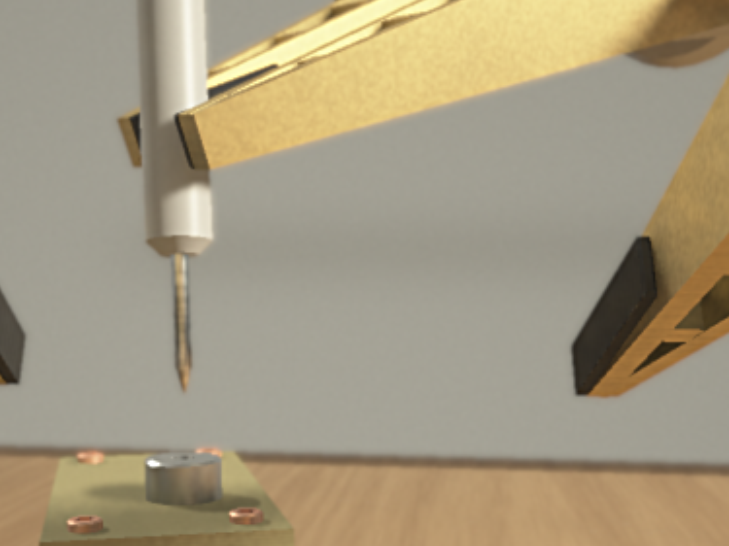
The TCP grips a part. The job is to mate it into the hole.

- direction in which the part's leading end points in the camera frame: [0.03, 1.00, 0.04]
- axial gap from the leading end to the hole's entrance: 9.7 mm
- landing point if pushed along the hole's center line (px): [186, 458]
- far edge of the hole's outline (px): [183, 455]

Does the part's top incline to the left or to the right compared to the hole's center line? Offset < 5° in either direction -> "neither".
neither
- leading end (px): [184, 393]

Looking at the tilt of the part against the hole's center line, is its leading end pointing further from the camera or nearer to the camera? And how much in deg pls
nearer, 7.7°

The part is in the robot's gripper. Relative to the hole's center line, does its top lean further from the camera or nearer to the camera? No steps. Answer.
further
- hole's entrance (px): [183, 457]
